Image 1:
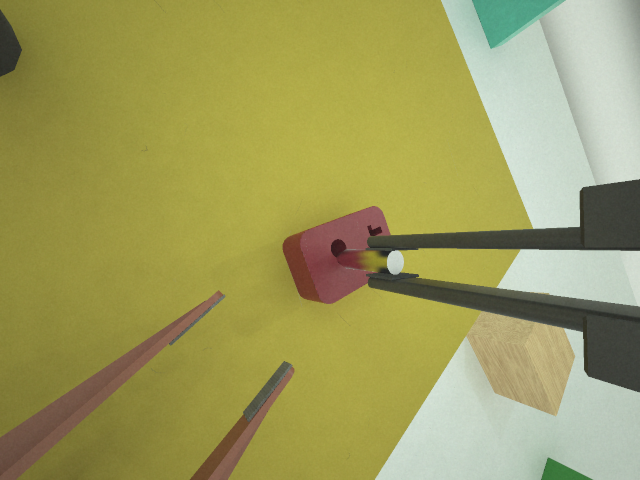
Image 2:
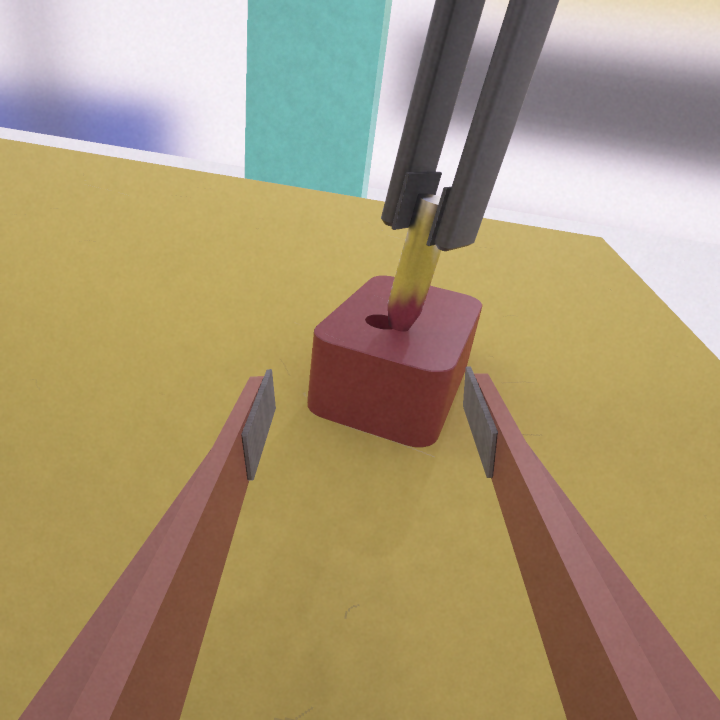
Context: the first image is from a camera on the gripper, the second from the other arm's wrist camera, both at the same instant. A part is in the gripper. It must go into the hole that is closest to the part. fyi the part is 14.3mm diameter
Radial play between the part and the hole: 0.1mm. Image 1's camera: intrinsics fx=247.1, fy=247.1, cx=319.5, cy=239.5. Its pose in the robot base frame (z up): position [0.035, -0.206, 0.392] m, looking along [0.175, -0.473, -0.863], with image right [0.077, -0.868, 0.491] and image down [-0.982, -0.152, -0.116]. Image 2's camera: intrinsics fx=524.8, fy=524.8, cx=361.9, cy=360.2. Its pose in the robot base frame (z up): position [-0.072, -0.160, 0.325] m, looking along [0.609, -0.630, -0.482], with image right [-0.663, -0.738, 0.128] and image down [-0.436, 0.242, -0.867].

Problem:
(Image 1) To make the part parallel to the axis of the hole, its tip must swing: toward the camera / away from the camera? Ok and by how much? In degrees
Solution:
Away, 2 deg
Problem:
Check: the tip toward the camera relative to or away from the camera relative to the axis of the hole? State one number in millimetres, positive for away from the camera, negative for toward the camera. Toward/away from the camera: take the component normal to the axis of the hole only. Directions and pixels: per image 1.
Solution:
0.8
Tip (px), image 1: (341, 258)
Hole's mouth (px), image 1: (338, 248)
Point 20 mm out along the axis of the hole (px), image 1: (354, 246)
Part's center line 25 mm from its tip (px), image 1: (363, 259)
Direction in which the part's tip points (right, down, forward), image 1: [-0.53, 0.02, 0.85]
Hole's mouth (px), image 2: (382, 321)
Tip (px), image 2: (398, 326)
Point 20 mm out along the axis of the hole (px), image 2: (389, 276)
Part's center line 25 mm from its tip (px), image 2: (415, 270)
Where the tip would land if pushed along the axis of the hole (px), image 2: (398, 327)
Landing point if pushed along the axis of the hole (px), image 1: (340, 258)
